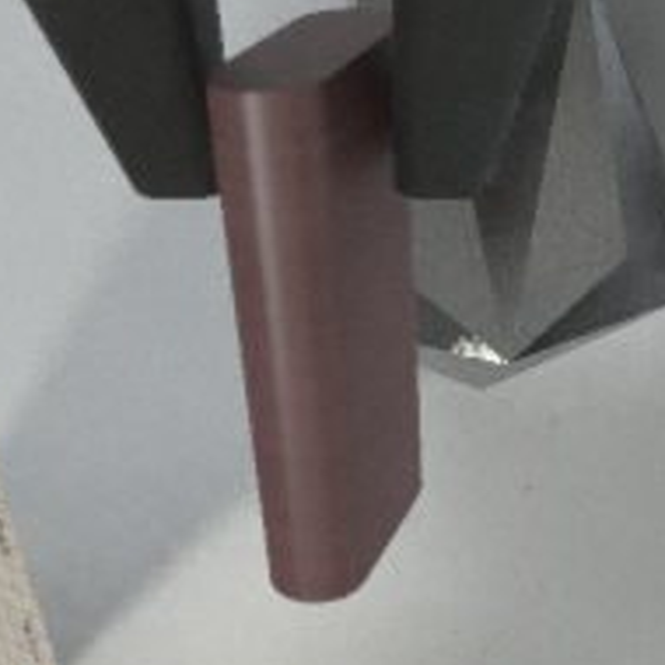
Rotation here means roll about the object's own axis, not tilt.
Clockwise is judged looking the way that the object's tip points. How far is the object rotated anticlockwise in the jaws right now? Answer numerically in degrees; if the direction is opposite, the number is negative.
-19
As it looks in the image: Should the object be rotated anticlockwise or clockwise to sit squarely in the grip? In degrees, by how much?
19° anticlockwise
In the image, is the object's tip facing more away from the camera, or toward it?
away
